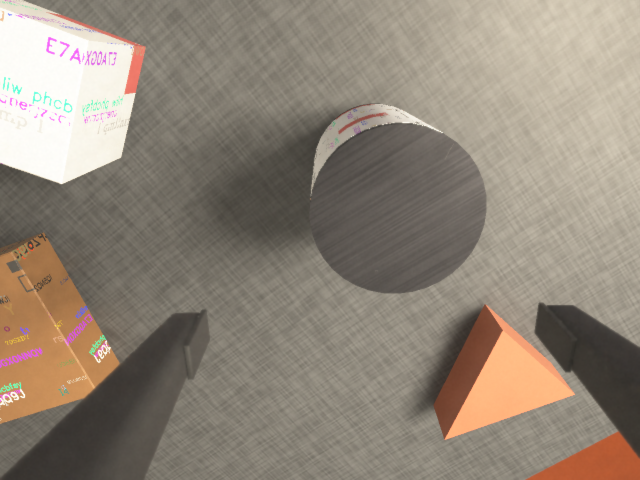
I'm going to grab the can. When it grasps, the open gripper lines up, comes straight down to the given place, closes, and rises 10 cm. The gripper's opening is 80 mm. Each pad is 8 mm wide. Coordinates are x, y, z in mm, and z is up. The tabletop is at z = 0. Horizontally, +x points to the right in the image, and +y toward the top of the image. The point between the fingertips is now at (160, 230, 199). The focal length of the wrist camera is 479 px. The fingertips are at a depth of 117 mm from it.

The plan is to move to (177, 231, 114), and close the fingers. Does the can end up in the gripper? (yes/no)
no

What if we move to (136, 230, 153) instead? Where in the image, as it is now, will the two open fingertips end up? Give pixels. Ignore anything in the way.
(168, 255) and (406, 250)

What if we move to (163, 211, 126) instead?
(260, 273) and (460, 269)
